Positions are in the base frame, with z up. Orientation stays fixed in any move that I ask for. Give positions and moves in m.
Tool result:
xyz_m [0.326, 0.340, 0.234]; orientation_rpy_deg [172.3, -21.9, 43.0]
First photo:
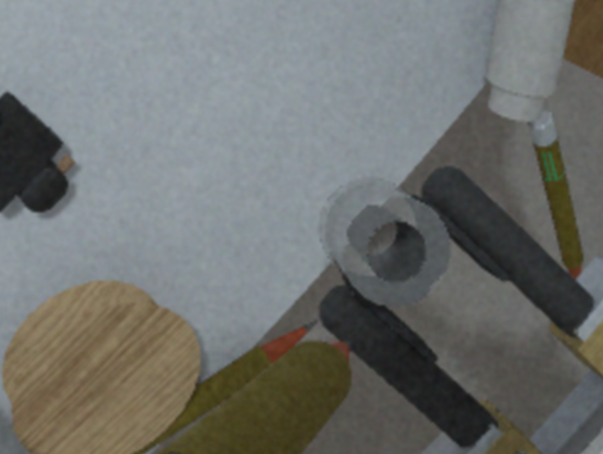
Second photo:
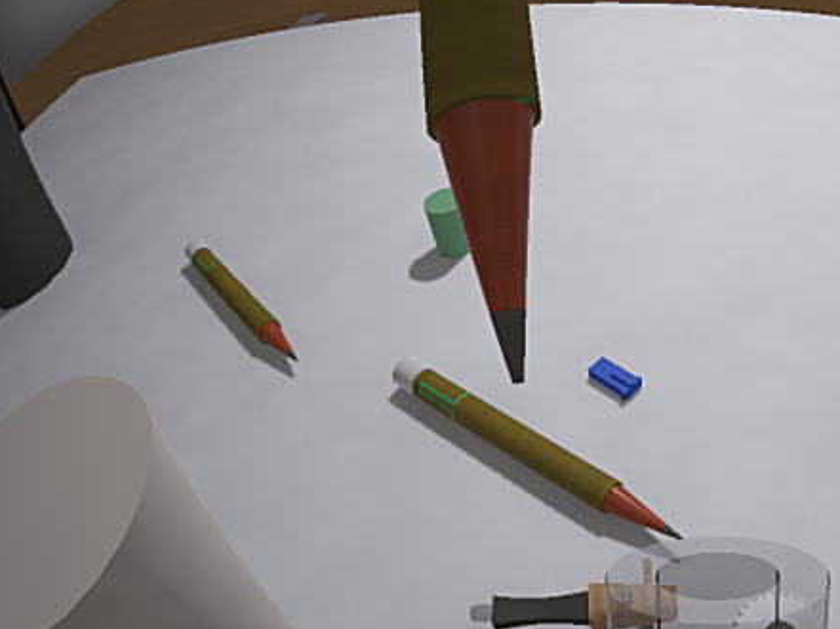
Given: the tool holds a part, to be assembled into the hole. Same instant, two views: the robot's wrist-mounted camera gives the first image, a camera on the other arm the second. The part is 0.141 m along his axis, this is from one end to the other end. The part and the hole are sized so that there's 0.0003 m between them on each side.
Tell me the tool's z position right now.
0.234 m
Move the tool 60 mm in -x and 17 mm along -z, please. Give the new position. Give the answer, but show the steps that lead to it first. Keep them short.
Now at [0.326, 0.340, 0.234]
Move by [-0.060, 0.000, -0.017]
x: 0.326 - 0.060 = 0.266
y: 0.340 + 0.000 = 0.340
z: 0.234 - 0.017 = 0.217
Final answer: [0.266, 0.340, 0.217]
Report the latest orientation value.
[172.3, -21.9, 43.0]
